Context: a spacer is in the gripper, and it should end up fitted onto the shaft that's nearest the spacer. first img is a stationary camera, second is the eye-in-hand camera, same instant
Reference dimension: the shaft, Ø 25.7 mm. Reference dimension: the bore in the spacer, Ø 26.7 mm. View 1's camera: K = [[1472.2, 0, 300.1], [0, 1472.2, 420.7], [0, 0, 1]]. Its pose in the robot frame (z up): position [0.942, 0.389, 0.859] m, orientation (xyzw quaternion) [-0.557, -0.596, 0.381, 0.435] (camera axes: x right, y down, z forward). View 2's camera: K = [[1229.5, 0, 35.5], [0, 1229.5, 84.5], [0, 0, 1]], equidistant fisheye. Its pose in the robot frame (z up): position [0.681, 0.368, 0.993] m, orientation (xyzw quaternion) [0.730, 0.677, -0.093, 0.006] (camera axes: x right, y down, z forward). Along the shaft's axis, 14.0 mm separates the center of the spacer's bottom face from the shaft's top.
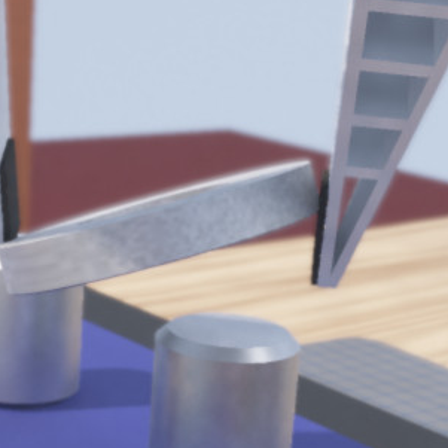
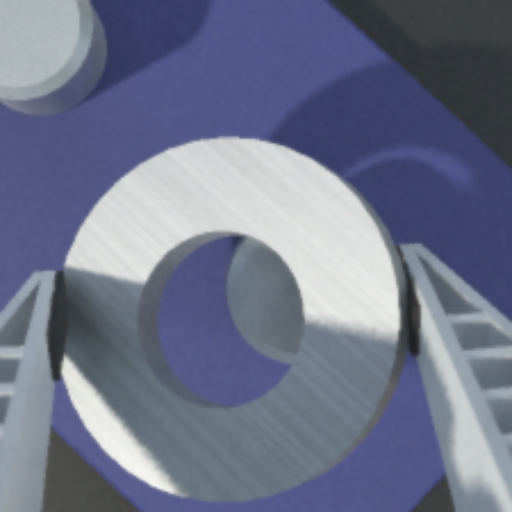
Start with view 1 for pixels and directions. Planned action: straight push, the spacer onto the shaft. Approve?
No. Tilt the spacer's rear end 20° right and 8° toward the camera, pivoting on its leading end. Move the spacer 1.18 cm right and 0.27 cm away from the camera. Then guide it straight on.
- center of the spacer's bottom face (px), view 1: (166, 249)
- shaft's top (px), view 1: (229, 329)
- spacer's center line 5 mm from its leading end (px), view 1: (158, 221)
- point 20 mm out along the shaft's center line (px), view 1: (238, 217)
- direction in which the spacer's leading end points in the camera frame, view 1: [0.25, 0.94, 0.21]
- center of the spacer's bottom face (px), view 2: (236, 320)
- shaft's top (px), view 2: (303, 289)
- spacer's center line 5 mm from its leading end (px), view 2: (225, 319)
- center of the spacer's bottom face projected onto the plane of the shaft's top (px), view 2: (235, 314)
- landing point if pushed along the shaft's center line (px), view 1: (161, 328)
